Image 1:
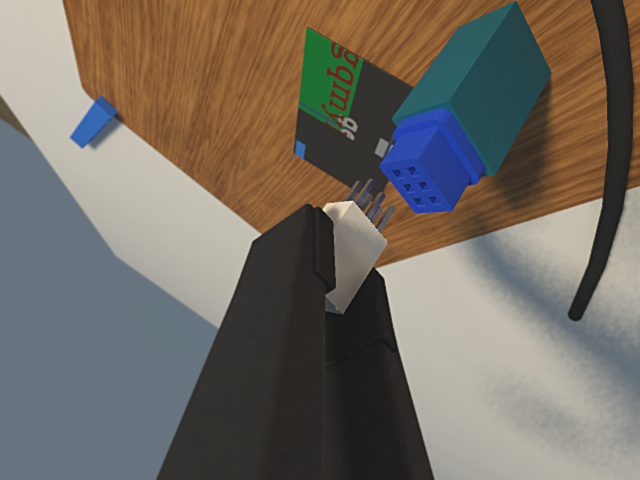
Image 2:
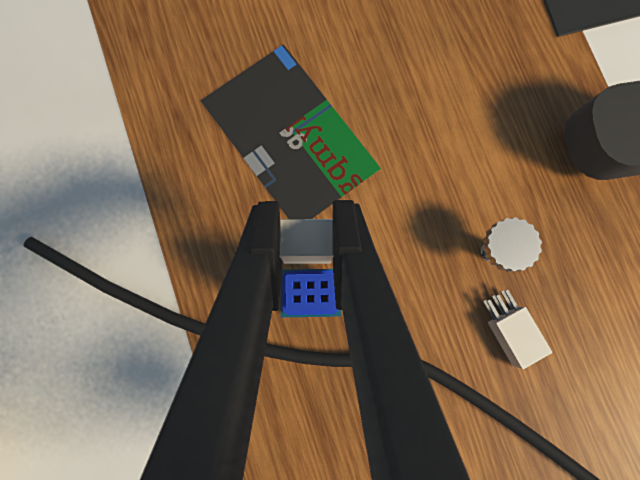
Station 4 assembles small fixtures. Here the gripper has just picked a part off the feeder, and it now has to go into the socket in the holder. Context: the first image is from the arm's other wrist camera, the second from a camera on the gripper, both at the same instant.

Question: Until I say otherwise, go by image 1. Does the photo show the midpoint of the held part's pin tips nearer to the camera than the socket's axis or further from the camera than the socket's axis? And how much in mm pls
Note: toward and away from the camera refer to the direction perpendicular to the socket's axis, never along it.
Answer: 13.0 mm further
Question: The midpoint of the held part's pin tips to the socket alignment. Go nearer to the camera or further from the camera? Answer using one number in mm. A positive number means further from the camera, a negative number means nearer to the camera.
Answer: -13.0
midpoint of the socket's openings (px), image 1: (415, 187)
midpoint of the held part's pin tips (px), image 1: (376, 194)
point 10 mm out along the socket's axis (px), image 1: (397, 216)
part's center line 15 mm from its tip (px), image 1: (349, 235)
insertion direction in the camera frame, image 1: [0.53, -0.75, 0.38]
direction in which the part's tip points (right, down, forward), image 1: [0.53, -0.75, 0.38]
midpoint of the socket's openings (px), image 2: (310, 291)
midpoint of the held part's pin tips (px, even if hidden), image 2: (308, 251)
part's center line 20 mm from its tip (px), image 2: (307, 243)
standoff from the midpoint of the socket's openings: 0.2 mm
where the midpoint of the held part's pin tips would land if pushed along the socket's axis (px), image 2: (308, 251)
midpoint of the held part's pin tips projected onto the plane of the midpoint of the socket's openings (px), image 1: (376, 194)
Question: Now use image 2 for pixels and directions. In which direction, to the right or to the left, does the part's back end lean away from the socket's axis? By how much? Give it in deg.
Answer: 0 deg
